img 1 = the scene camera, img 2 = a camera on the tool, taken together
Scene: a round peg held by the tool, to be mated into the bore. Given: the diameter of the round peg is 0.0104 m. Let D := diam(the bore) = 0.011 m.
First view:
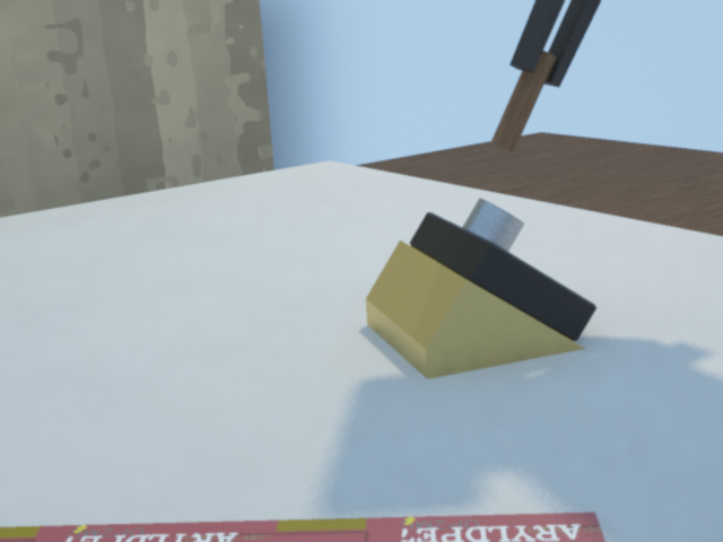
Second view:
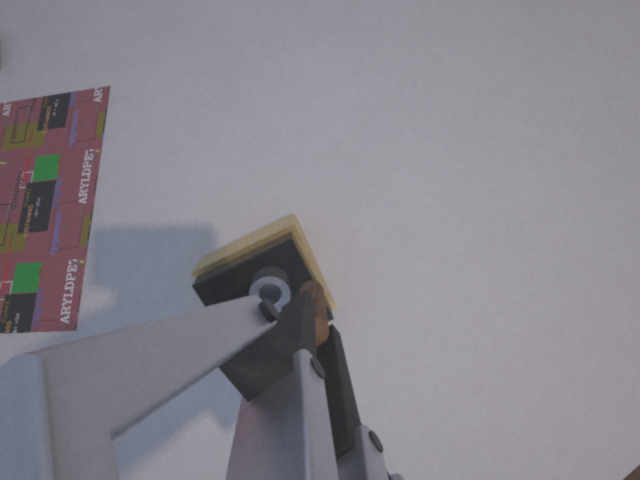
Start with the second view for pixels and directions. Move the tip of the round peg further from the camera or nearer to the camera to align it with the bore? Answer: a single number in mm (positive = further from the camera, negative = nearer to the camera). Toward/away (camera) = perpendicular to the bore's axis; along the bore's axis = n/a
12.1

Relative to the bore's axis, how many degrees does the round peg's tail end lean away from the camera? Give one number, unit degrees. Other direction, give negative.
-7

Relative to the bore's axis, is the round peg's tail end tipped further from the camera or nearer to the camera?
nearer
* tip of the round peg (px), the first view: (501, 148)
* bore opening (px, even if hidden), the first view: (502, 211)
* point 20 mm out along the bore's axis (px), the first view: (528, 166)
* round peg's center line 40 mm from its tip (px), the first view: (541, 57)
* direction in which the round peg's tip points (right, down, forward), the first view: [-0.39, 0.91, 0.10]
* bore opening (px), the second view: (269, 295)
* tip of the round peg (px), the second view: (312, 292)
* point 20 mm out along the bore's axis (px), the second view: (267, 314)
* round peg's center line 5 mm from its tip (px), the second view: (312, 295)
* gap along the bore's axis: 23.4 mm
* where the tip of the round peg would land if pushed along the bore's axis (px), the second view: (309, 272)
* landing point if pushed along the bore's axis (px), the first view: (472, 198)

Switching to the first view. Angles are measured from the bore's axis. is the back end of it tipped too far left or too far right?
left

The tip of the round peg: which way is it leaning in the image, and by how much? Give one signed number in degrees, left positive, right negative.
-7°

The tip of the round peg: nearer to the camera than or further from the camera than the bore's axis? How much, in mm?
further, 18.9 mm

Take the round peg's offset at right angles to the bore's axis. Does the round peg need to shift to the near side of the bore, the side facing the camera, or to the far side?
near
